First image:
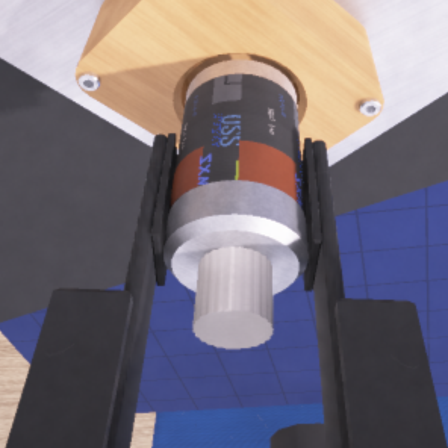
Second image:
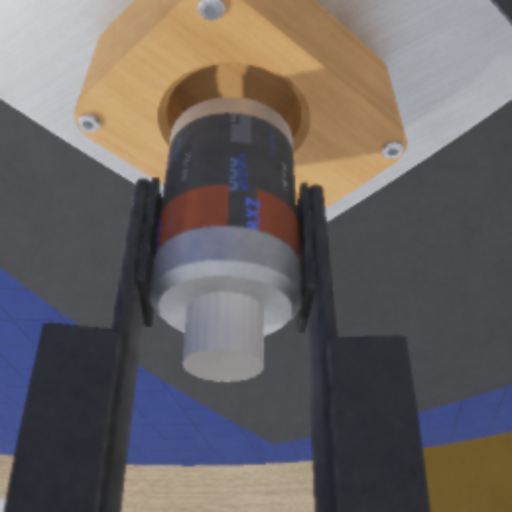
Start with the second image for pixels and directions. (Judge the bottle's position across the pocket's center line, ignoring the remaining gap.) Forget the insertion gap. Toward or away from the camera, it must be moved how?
Toward the camera
